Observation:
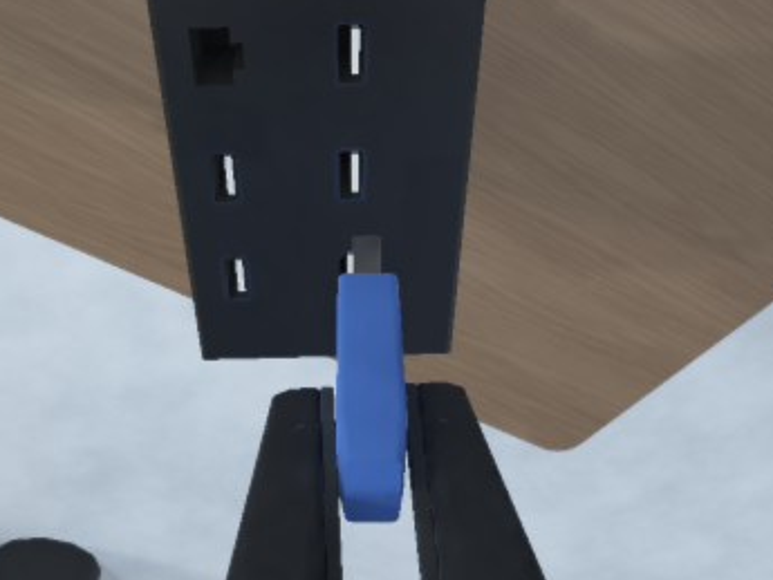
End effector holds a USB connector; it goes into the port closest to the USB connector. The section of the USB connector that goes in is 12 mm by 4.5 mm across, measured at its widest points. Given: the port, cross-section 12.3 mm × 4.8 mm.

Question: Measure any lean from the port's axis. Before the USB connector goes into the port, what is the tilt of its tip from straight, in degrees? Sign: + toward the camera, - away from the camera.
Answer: -2.6°

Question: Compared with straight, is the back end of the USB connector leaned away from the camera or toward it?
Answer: Toward the camera

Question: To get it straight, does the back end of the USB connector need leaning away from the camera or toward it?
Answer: Away from the camera

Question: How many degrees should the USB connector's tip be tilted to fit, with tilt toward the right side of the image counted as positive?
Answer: -1.8°

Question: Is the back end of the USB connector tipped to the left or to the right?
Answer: left

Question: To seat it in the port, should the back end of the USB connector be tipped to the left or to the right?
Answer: right

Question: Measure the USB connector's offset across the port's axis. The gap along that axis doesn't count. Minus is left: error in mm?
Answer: 2 mm

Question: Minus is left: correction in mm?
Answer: -2 mm

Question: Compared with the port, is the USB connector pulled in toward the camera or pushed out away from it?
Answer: Pulled in

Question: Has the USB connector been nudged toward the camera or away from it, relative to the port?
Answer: Toward it
